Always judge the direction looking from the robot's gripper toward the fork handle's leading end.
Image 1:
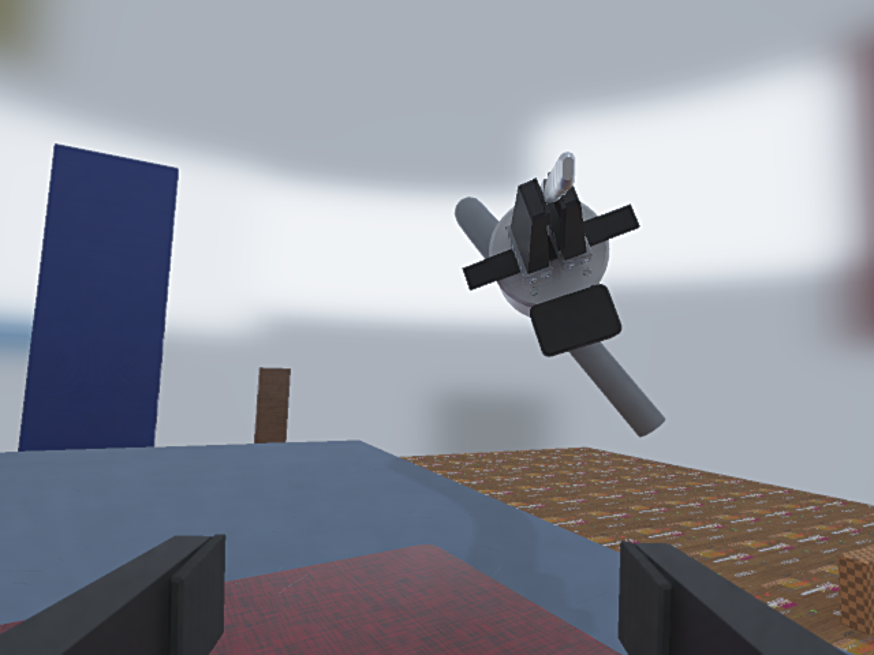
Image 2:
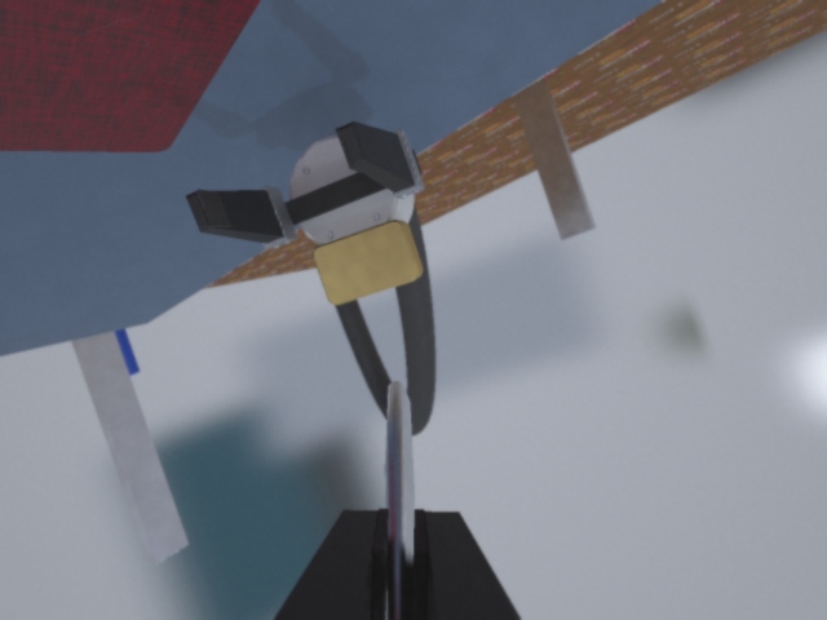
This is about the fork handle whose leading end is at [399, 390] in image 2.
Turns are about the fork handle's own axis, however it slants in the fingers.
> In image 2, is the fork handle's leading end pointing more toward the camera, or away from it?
Away
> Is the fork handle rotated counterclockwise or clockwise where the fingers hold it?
Counterclockwise
